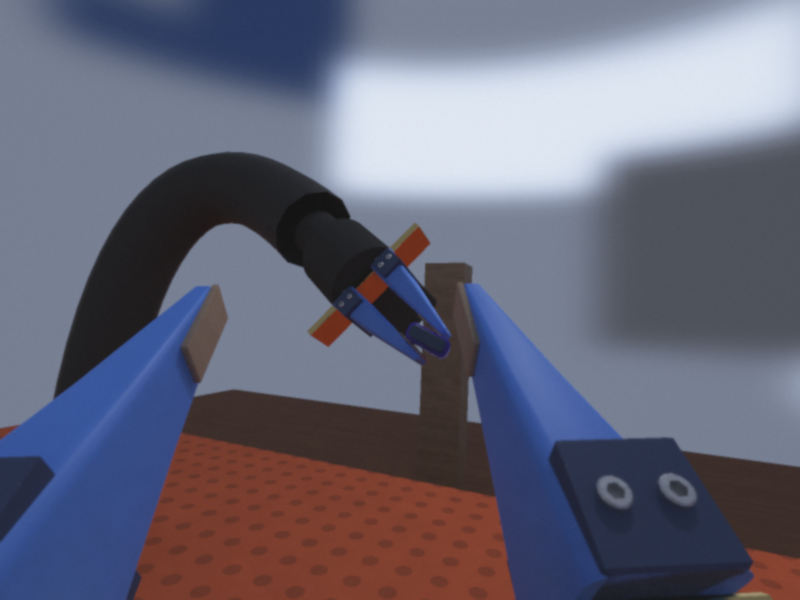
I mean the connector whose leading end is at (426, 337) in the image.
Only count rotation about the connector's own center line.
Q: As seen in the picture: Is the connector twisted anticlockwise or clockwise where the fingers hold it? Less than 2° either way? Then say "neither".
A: Anticlockwise
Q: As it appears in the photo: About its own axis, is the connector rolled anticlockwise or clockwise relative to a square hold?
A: Anticlockwise
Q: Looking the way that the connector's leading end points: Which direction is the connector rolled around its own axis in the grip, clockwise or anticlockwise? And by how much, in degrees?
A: 15° clockwise
